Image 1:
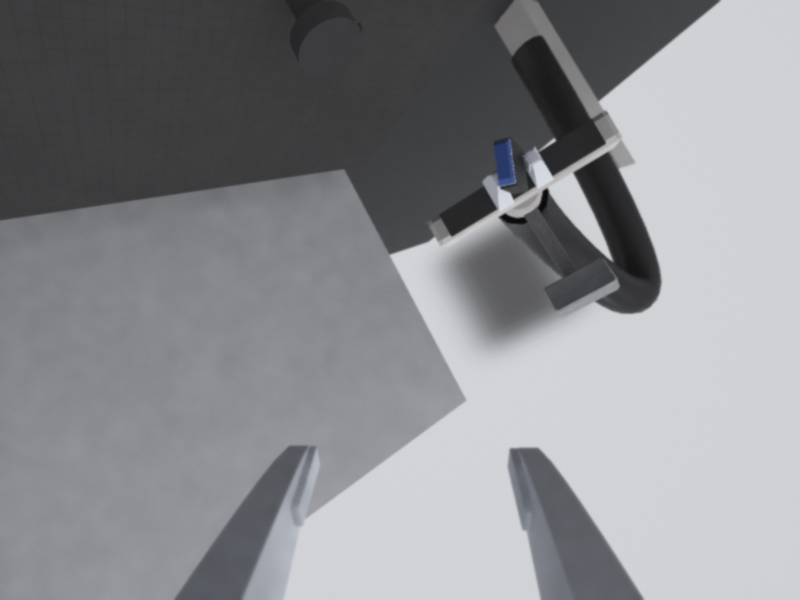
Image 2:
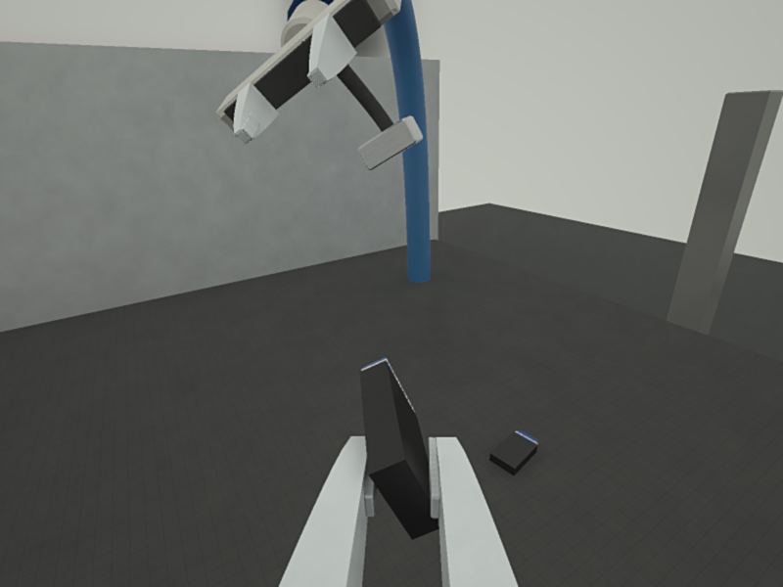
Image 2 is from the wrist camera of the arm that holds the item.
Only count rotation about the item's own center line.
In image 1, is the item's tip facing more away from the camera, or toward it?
Toward
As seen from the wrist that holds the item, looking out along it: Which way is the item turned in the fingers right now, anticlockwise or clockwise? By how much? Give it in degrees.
22° anticlockwise
